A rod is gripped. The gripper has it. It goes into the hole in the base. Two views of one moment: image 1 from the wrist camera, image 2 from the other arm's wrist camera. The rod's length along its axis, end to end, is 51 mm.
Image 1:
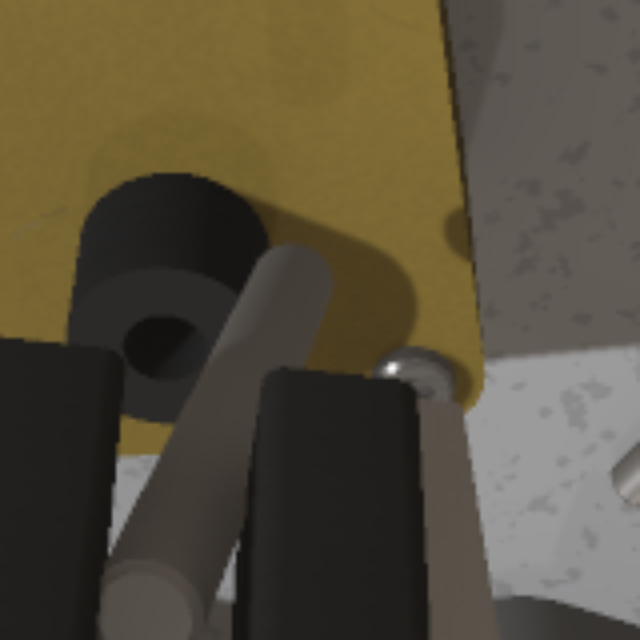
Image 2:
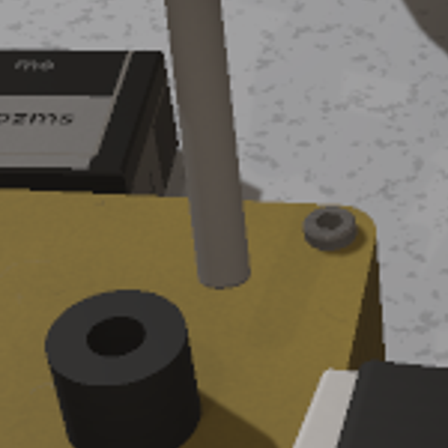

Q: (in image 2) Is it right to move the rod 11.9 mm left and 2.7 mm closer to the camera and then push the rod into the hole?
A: Not yet. Tilt the rod's tail end 3° left and 21° closer to the camera, pivoting on its tip. Then make that move, and slide it straight in.
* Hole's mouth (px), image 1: (164,348)
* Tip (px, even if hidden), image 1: (293,279)
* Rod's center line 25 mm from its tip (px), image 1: (235,412)
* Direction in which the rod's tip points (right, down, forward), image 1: [0.29, -0.30, 0.91]
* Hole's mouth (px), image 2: (116,336)
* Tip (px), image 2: (225,281)
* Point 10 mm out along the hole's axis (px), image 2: (99,262)
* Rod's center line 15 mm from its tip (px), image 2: (209,141)
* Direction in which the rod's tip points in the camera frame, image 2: [0.06, 0.93, 0.37]
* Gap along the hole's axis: 2.4 mm
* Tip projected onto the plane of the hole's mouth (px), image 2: (227,298)
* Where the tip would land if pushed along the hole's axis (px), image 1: (294,259)
